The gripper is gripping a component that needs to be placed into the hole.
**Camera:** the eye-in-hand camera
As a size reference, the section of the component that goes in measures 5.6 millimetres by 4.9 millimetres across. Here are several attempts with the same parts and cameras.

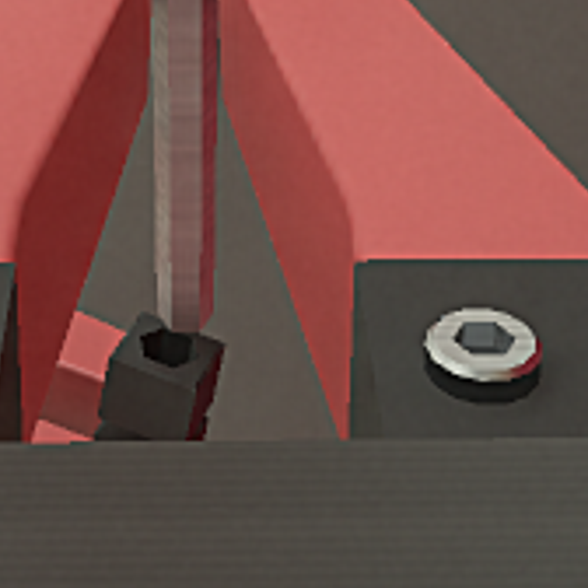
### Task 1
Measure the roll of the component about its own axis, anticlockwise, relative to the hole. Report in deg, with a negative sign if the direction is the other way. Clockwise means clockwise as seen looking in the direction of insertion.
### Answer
+23

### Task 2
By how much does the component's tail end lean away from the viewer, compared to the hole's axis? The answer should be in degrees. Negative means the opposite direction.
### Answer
-16

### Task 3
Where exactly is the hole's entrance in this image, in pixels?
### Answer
(168, 347)

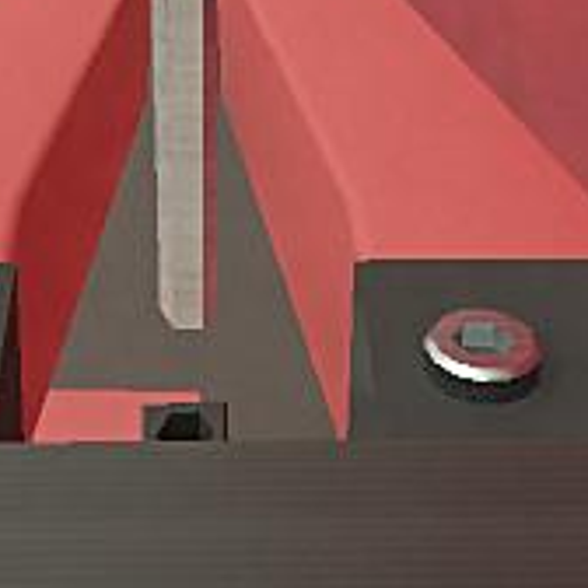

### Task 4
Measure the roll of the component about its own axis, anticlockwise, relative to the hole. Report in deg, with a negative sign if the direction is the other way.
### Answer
-1

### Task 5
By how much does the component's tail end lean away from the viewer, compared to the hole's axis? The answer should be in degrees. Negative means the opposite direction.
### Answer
+1

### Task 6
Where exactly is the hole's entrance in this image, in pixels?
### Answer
(184, 434)

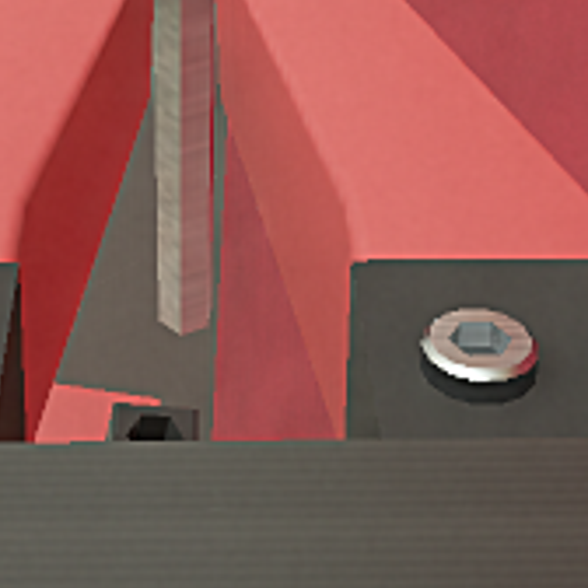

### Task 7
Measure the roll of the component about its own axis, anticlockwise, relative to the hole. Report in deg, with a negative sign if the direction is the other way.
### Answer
+21

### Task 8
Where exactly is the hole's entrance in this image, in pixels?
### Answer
(155, 437)

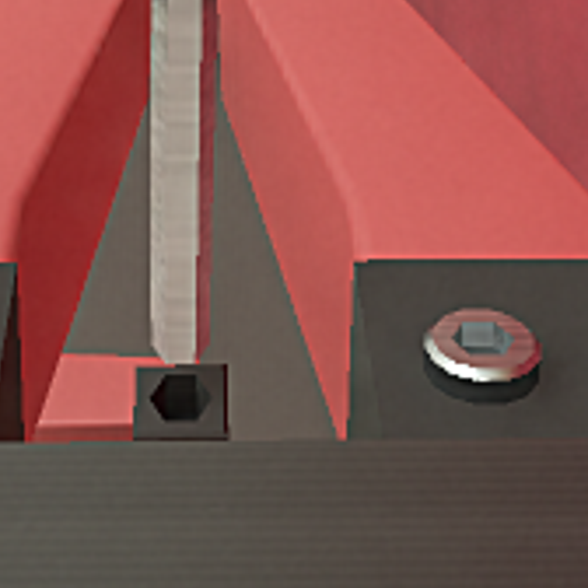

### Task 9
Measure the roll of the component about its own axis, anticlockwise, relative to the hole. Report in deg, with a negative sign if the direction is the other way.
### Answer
0

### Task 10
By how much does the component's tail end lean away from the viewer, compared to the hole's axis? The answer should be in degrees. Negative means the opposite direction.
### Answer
+6

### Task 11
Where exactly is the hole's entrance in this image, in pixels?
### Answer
(180, 398)
